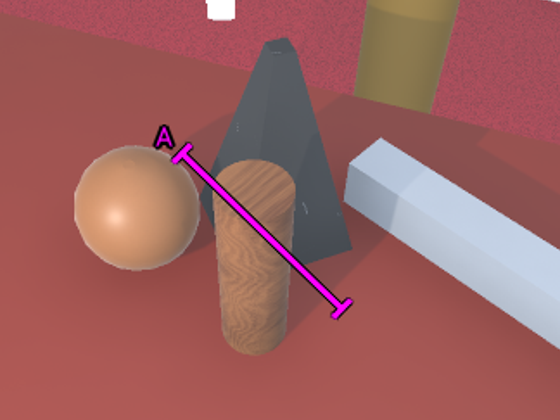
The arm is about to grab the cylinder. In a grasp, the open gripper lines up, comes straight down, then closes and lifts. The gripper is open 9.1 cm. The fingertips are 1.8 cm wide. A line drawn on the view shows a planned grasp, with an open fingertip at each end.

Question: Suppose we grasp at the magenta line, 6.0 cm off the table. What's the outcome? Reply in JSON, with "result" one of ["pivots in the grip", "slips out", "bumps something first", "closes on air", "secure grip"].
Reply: {"result": "secure grip"}
